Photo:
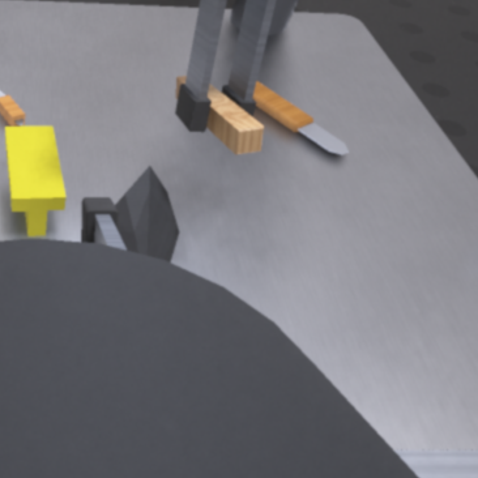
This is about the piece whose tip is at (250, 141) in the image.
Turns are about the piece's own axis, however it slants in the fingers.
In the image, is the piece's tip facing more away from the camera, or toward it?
Toward
